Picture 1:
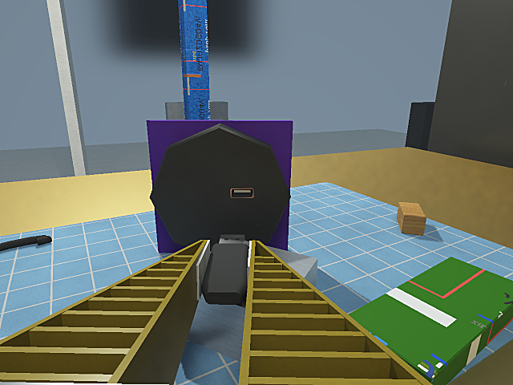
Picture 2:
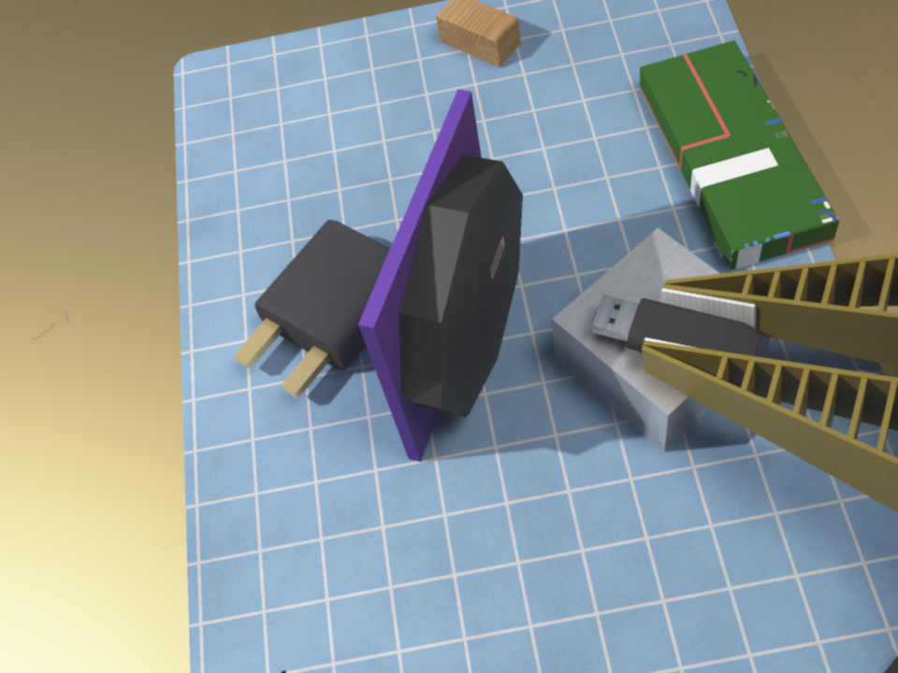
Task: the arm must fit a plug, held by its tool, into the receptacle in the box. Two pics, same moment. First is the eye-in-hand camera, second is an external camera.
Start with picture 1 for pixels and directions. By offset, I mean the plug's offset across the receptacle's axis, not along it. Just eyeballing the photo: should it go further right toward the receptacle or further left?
It should go further right.
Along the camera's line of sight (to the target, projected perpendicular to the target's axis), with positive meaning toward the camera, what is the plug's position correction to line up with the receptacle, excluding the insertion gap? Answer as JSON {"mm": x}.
{"mm": 13.2}
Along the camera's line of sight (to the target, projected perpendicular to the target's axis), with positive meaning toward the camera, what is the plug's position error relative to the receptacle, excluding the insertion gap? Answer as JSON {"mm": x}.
{"mm": -13.2}
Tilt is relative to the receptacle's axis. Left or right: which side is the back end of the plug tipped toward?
Left
